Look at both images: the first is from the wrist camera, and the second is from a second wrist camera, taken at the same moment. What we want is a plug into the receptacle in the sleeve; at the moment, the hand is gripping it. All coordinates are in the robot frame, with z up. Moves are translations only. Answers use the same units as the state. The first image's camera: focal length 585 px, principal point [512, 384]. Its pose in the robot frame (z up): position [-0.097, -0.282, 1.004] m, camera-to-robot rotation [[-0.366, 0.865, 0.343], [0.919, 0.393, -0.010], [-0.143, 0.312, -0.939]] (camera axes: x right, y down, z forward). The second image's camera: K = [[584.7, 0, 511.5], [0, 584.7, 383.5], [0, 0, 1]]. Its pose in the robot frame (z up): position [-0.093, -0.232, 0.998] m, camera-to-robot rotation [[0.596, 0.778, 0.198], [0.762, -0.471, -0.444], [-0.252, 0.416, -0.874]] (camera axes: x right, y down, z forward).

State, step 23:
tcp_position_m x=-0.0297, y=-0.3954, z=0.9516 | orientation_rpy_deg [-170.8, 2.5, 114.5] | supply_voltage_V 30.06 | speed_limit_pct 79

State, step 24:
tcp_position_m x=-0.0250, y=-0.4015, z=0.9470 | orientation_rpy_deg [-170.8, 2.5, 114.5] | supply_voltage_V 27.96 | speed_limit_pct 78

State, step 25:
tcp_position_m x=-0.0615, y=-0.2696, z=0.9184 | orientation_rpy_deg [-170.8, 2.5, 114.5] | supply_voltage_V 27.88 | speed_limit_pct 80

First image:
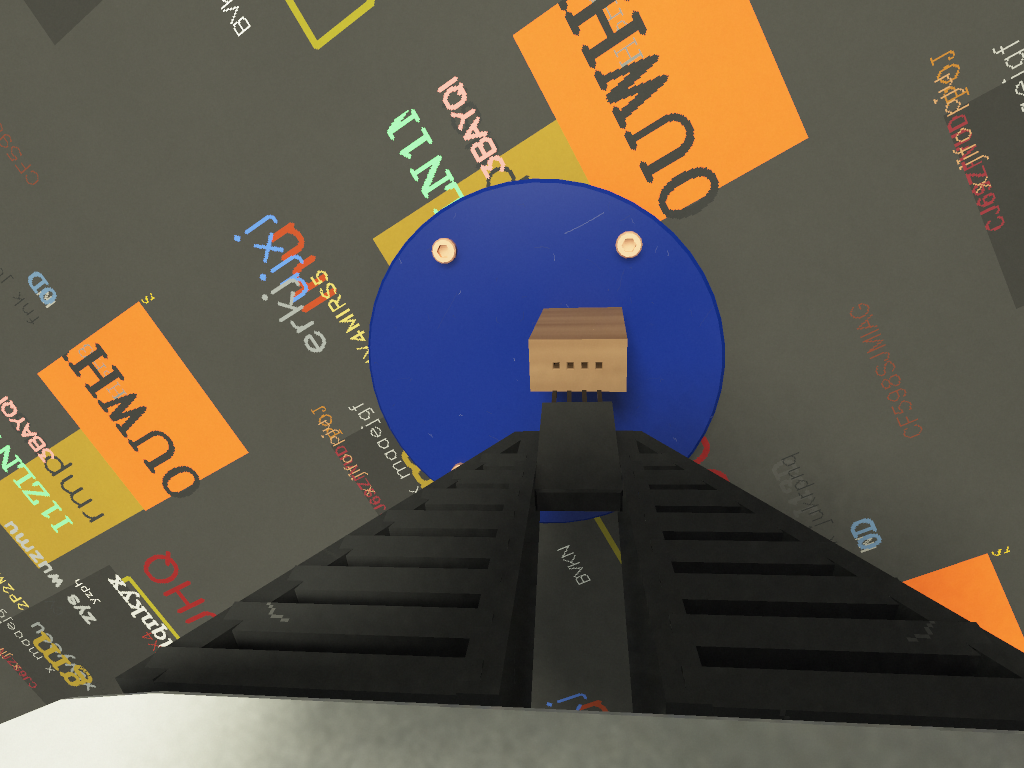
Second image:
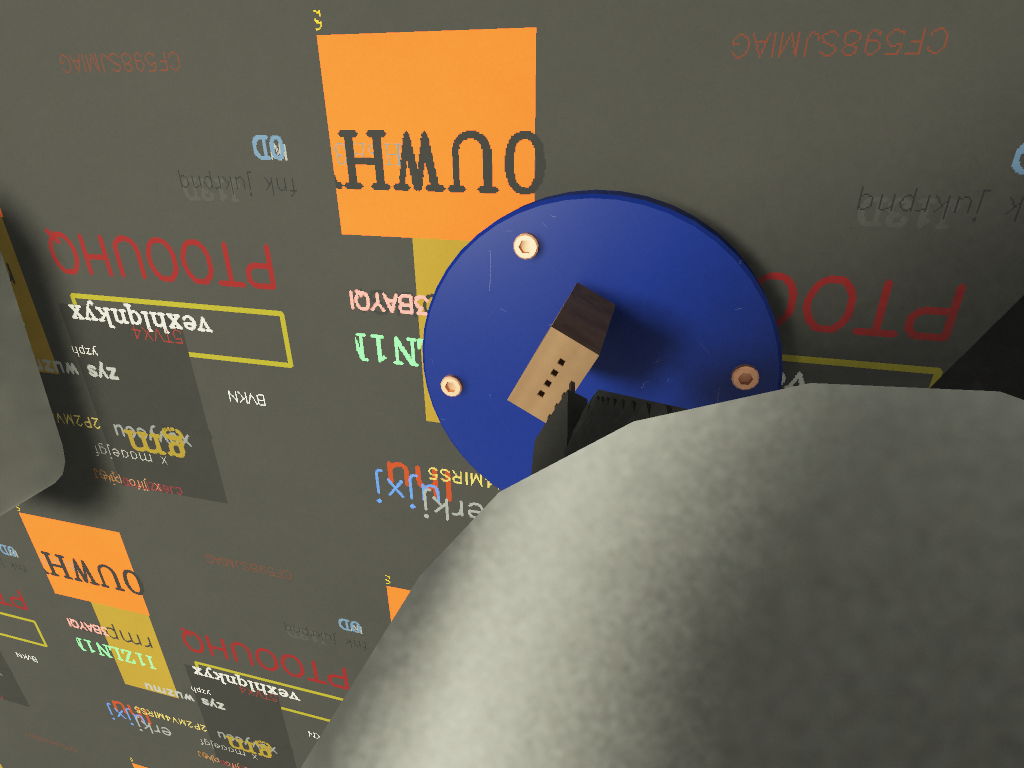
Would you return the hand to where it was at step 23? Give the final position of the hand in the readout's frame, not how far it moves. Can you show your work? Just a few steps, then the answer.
Now at x=-0.0615, y=-0.2696, z=0.9184
Move by x=0.0318, y=-0.1258, z=0.0332
x: -0.0615 + 0.0318 = -0.0297
y: -0.2696 - 0.1258 = -0.3954
z: 0.9184 + 0.0332 = 0.9516
Answer: x=-0.0297, y=-0.3954, z=0.9516

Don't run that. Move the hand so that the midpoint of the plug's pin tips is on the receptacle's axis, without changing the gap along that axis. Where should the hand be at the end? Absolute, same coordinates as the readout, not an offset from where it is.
x=-0.0644, y=-0.2709, z=0.9184
